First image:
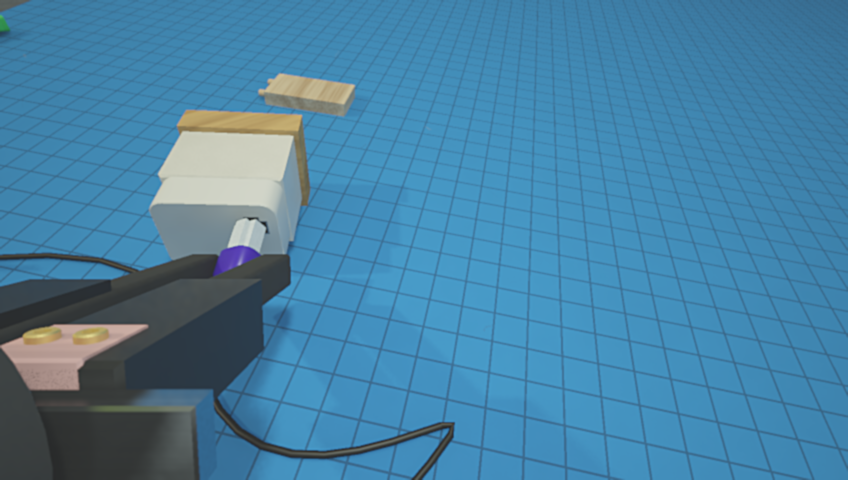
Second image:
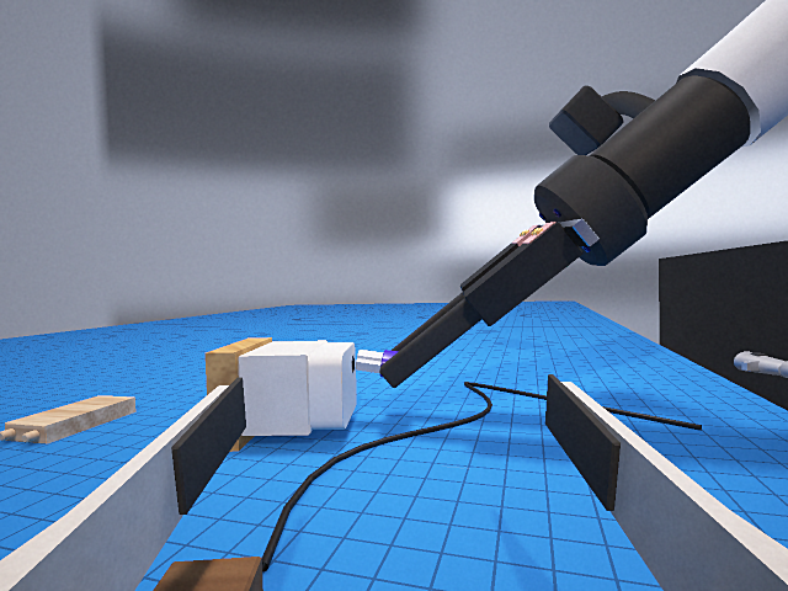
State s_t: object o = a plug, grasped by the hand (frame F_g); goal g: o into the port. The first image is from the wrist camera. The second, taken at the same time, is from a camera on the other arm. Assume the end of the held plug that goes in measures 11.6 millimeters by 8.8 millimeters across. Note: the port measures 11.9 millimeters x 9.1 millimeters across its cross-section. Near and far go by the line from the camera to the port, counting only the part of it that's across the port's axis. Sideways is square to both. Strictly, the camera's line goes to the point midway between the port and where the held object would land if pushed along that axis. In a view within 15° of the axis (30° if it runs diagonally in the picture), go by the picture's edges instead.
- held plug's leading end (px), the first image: (250, 226)
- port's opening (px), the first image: (253, 227)
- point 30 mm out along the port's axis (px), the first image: (238, 279)
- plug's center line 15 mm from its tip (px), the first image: (241, 254)
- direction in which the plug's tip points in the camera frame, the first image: [0.01, -0.80, 0.59]
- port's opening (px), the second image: (353, 365)
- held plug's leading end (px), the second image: (358, 359)
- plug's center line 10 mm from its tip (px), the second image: (374, 362)
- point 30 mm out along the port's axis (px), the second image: (402, 364)
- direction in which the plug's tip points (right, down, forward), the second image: [-0.99, -0.13, 0.10]
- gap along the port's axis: 3 mm
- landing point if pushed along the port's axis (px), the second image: (353, 359)
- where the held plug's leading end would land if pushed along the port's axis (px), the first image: (251, 221)
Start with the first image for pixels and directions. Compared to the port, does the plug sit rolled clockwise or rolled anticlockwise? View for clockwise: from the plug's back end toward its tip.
anticlockwise
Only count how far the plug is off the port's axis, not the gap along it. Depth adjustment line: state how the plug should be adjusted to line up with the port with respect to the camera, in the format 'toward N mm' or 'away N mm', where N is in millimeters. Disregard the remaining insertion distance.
away 3 mm
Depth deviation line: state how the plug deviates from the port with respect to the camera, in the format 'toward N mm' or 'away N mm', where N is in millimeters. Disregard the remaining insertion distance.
toward 3 mm
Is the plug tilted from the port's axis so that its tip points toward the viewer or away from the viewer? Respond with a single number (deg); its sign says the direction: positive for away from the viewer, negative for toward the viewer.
-9.7
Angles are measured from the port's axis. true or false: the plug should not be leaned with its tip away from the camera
false
